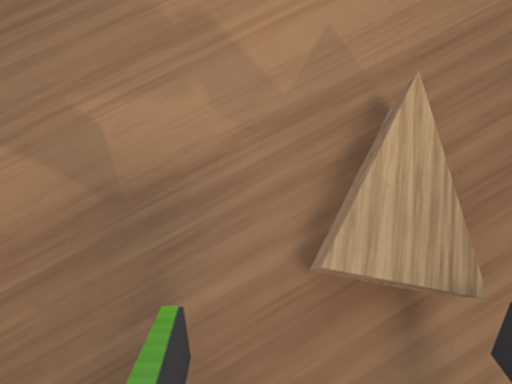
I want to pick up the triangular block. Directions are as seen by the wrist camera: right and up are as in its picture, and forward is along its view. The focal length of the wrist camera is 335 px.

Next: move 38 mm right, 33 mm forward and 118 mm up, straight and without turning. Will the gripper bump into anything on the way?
No.
